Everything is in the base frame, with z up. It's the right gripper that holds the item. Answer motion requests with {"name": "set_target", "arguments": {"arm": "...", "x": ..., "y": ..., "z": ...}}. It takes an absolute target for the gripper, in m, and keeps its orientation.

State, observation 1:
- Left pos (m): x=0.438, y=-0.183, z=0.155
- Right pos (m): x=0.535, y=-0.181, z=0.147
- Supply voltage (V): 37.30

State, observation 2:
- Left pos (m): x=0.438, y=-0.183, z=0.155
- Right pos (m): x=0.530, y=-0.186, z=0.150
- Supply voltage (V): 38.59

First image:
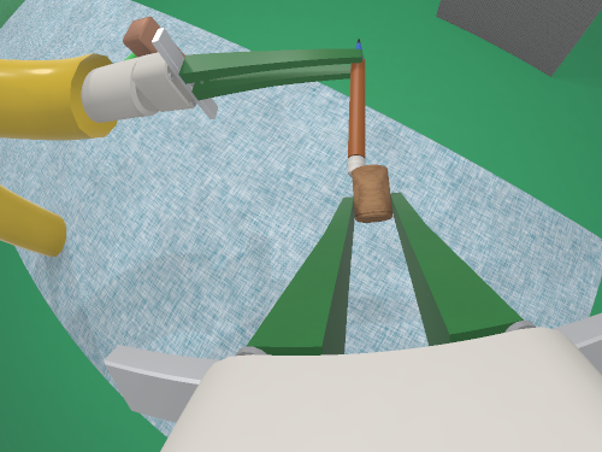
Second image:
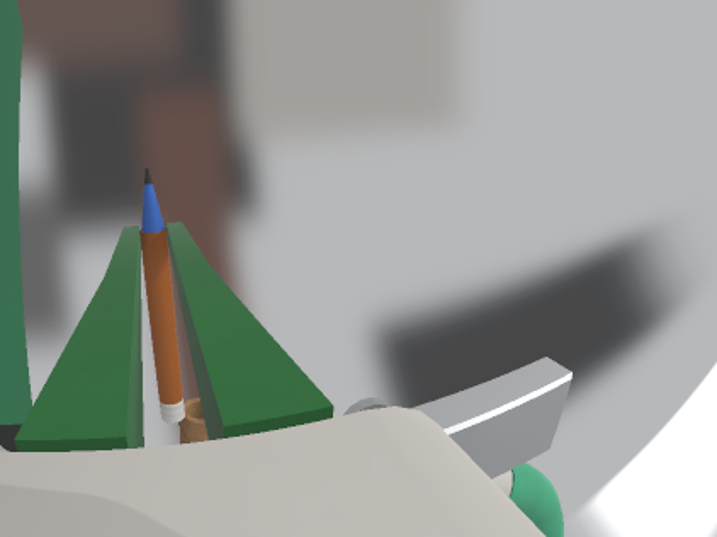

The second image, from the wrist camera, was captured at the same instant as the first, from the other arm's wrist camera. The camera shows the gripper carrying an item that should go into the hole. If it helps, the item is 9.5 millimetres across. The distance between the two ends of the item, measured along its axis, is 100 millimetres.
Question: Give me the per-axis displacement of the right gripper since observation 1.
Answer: x=-0.005, y=-0.005, z=0.003
